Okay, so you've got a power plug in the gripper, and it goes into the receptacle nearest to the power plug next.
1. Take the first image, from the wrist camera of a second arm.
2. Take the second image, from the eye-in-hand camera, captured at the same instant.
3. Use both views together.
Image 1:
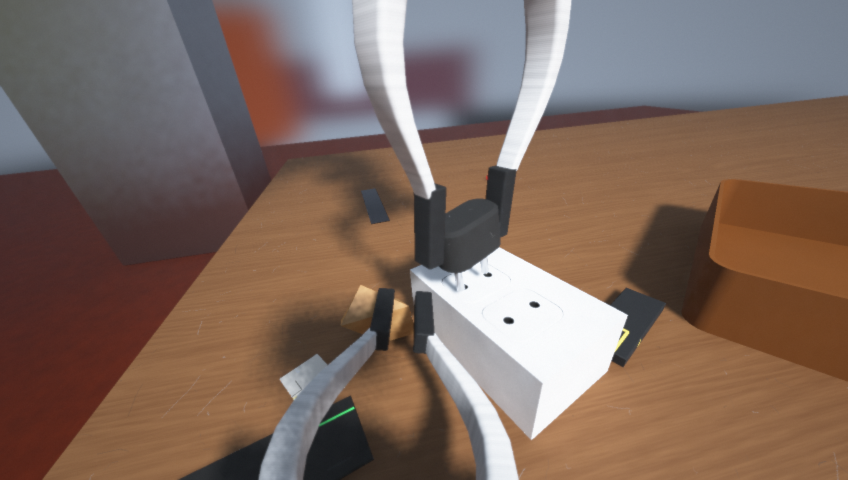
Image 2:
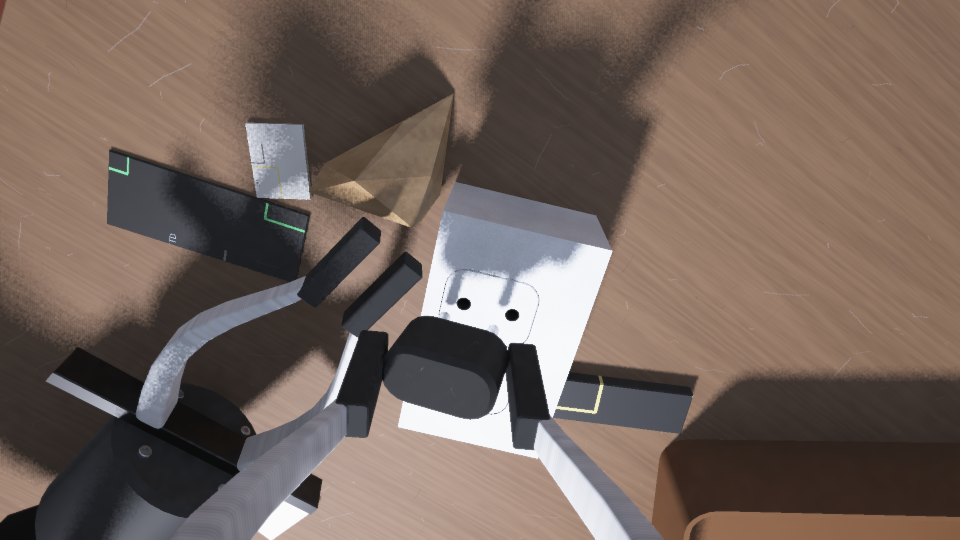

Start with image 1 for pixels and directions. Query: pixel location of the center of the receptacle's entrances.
(475, 280)

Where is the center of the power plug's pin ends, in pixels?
(473, 280)

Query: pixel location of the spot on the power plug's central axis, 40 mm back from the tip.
(464, 219)

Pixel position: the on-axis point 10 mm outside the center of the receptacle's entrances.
(476, 266)

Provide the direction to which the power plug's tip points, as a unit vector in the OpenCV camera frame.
[0.20, 0.80, 0.57]

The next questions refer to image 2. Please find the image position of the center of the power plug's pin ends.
(469, 322)

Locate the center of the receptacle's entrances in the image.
(488, 309)

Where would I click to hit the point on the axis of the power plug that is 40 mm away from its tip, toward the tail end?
(438, 381)

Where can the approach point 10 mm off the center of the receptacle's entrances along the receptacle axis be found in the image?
(486, 322)

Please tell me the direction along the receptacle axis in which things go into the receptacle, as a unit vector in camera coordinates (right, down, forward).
[0.07, -0.40, 0.92]

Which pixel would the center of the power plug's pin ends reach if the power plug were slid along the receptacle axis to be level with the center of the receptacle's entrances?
(470, 315)

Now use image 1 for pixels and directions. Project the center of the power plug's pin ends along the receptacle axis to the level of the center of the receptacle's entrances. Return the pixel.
(473, 288)

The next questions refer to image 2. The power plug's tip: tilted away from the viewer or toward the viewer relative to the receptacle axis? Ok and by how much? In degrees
away, 1°

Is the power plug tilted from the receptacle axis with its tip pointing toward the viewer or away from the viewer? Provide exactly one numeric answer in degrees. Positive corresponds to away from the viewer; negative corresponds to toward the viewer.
+1

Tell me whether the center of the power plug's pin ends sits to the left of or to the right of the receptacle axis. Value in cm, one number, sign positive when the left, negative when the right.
+0.64

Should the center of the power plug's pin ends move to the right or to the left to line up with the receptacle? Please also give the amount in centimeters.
right, 0.64 cm

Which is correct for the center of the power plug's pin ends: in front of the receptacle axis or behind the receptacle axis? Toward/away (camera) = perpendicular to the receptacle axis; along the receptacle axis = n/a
behind

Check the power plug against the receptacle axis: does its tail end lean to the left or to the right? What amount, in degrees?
left, 9°

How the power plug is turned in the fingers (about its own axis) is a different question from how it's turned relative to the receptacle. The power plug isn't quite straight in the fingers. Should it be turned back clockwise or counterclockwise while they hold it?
It should be turned back counterclockwise, 4 degrees.

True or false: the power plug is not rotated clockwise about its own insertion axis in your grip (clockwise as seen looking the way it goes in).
False

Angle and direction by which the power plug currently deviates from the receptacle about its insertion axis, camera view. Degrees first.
3° counterclockwise
